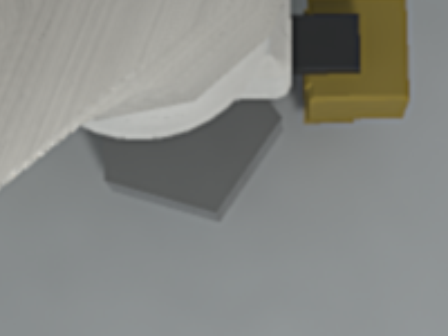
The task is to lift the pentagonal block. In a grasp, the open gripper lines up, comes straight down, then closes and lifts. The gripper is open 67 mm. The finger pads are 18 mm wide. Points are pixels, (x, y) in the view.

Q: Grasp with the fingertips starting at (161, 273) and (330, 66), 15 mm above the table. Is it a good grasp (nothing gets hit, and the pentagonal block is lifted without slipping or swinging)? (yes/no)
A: yes
